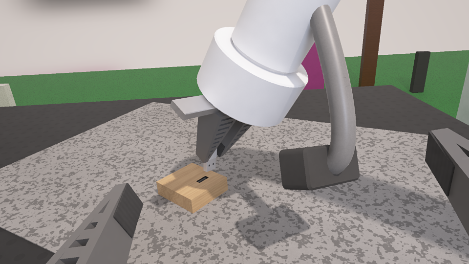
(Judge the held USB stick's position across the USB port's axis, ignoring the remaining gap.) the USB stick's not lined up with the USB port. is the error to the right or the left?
to the right
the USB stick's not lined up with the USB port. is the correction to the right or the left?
to the left
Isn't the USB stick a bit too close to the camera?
Yes
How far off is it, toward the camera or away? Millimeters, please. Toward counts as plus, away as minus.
+7.8 mm
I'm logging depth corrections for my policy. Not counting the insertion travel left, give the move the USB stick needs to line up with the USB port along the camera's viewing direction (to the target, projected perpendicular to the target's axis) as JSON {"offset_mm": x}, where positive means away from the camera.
{"offset_mm": 7.8}
